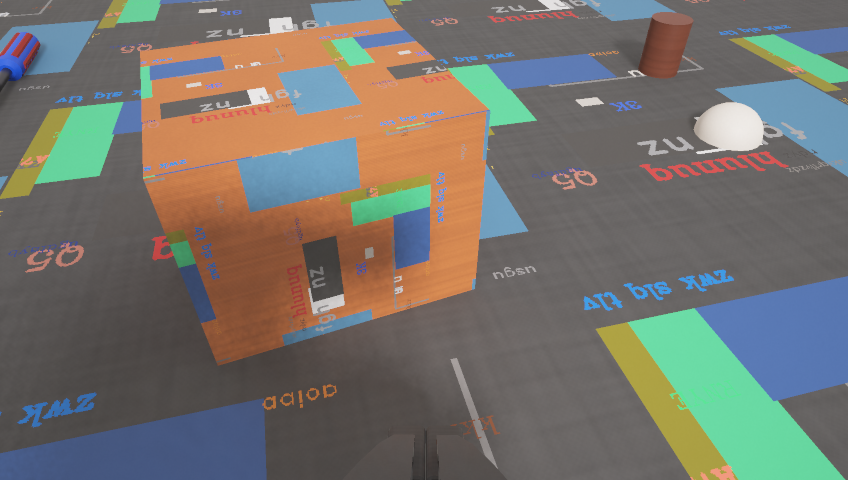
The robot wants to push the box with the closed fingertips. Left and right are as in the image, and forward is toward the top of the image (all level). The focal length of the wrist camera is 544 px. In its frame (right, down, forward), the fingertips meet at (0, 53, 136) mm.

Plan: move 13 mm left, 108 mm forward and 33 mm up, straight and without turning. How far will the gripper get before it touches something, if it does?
About 67 mm

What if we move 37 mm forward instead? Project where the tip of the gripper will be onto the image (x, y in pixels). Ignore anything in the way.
(425, 335)

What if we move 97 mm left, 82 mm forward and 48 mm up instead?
(111, 119)

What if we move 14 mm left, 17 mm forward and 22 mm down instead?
(377, 434)
